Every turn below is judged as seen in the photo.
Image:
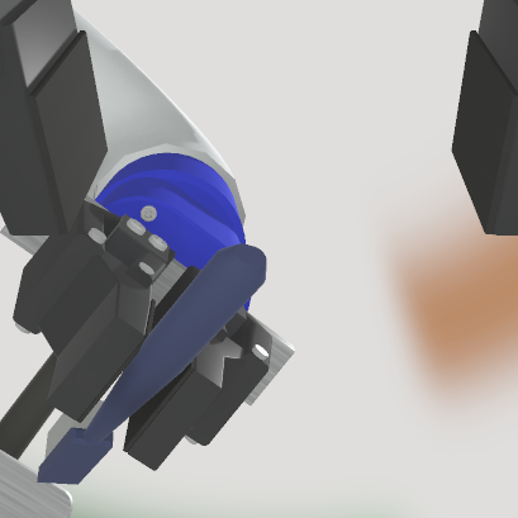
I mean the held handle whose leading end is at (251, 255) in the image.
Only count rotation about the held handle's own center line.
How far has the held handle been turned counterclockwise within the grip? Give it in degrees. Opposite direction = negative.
24

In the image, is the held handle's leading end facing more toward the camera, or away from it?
toward
